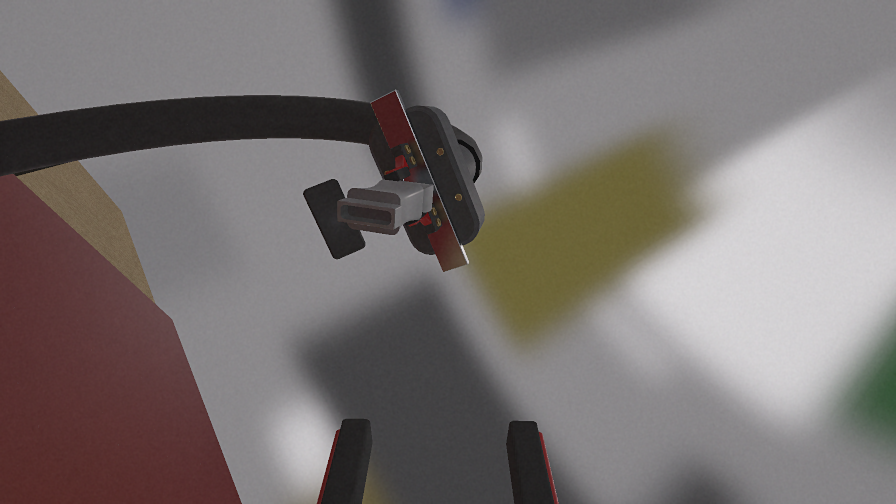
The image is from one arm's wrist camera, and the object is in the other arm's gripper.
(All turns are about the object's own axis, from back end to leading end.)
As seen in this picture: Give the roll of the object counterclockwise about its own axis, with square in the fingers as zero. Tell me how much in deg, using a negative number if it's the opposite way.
-28
